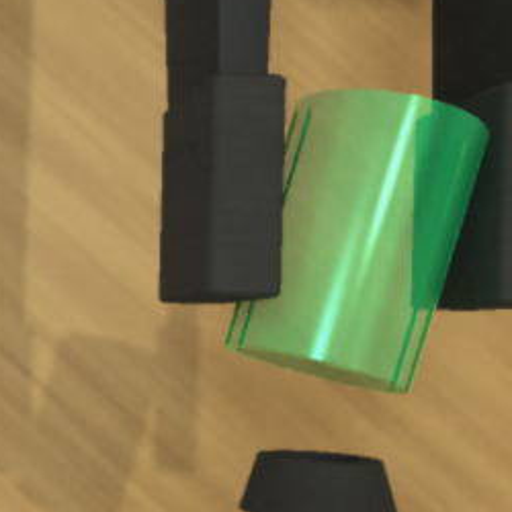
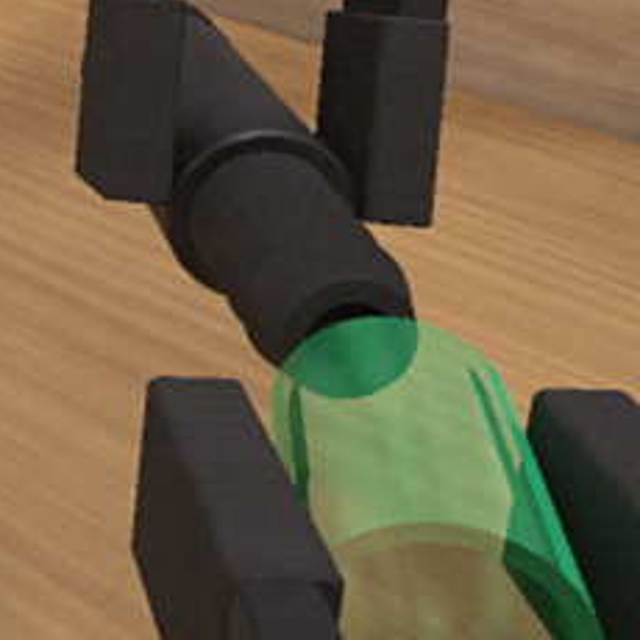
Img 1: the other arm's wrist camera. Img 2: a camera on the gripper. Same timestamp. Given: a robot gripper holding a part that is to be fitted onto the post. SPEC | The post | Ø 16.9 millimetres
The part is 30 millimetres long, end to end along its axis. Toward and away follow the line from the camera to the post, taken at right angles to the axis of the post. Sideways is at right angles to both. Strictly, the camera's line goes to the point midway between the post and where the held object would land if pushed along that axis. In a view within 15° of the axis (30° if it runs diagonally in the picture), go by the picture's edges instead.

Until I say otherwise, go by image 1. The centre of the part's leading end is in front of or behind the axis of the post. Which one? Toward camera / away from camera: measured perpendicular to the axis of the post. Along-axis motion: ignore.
Behind
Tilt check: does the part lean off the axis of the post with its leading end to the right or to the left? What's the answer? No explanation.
Left
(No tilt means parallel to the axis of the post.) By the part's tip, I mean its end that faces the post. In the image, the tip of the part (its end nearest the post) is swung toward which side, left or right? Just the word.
left
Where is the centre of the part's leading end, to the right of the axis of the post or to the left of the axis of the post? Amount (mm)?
Left, 0.9 mm
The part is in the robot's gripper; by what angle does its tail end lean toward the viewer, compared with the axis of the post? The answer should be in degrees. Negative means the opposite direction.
-7
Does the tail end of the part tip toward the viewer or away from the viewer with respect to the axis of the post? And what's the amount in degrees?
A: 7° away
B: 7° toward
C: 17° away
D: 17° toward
A
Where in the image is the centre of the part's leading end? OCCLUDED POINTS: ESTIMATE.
x=312, y=369
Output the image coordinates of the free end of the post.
x=318, y=456
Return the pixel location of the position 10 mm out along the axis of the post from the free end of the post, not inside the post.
x=321, y=370
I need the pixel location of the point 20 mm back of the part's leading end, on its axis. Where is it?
x=362, y=205
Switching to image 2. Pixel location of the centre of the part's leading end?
x=389, y=417
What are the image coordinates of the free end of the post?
x=349, y=340
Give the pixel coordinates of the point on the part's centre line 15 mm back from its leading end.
x=412, y=518
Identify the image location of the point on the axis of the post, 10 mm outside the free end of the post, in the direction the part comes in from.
x=390, y=398
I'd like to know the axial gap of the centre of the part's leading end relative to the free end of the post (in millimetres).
10.0 mm
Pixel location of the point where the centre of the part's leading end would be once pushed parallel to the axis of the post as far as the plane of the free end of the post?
x=348, y=358
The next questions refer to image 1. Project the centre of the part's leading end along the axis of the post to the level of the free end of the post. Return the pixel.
x=309, y=454
